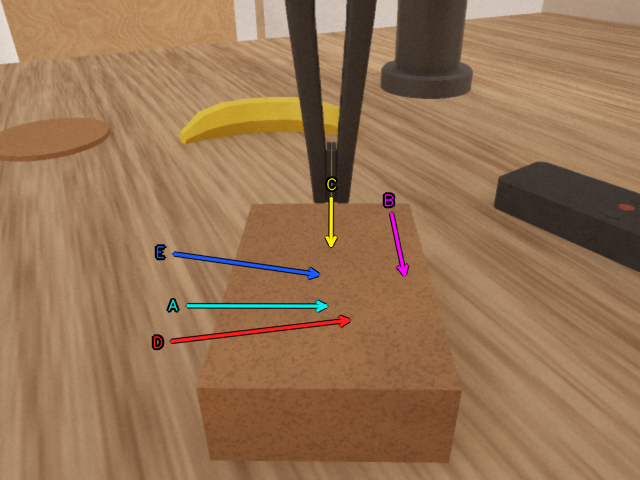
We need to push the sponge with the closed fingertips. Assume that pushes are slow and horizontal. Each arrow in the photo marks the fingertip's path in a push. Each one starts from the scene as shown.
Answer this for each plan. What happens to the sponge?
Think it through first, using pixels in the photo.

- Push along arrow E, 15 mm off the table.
Center of mass: (329, 306)
Path: (174, 254) to (317, 274)
Looking along the push, its line passes 19 mm left of the center of mass.
Pushing on the left turns it clockwise.
Answer: It slides, and turns clockwise by about 20° (seen from above).

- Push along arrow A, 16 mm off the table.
Center of mass: (329, 306)
Path: (187, 305) to (325, 306)
Looking along the push, its line passes 1 mm right of the center of mass.
That leaves almost no lever to turn it.
Answer: It slides along with almost no turn.
